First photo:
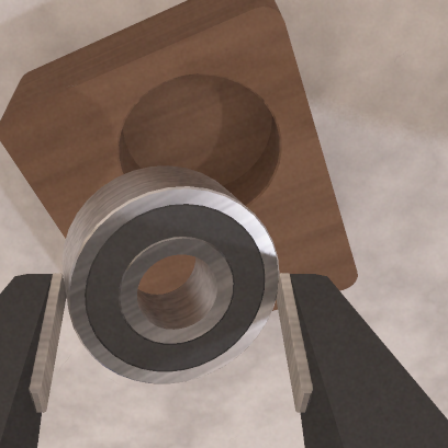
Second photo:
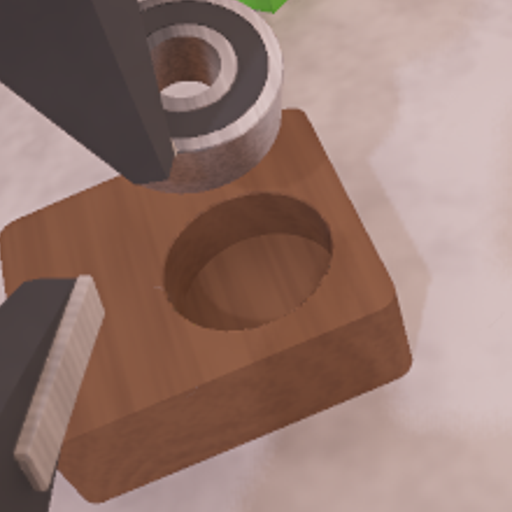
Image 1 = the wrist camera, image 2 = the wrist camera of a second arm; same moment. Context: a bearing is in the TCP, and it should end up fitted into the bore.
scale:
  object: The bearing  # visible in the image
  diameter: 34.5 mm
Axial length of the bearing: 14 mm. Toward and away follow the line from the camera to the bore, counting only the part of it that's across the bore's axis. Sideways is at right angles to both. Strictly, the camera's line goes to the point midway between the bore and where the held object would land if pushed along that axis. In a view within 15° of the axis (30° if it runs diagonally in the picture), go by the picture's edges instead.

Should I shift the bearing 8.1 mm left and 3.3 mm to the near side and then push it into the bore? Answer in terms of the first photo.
No. That move goes the wrong way. Tilt the bearing's back end 13 degrees left and 15 degrees to the far side, pivoting on its leading end. Move the bearing 8.1 mm right and 3.3 mm to the near side. Then push it straight in.
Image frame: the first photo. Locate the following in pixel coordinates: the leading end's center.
[160, 261]
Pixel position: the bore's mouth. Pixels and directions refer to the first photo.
[199, 154]
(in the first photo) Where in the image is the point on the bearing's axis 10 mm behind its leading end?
[172, 284]
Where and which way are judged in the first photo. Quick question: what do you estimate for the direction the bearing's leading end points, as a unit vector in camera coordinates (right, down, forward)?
[-0.22, -0.40, 0.89]
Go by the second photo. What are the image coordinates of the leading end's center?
[187, 110]
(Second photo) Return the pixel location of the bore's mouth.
[245, 257]
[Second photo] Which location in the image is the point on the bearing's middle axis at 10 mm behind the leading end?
[184, 78]
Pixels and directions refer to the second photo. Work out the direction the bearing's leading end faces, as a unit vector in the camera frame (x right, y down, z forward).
[-0.19, 0.41, 0.89]
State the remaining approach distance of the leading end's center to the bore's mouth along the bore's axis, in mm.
32.8 mm
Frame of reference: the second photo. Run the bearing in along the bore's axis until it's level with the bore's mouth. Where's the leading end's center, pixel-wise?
[233, 228]
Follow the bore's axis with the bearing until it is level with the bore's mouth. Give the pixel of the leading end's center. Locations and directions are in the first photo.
[162, 169]
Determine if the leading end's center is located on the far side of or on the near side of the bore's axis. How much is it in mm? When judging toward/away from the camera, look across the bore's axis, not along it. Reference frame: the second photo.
8.8 mm to the far side
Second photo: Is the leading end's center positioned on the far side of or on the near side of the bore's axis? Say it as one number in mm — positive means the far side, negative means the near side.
8.8
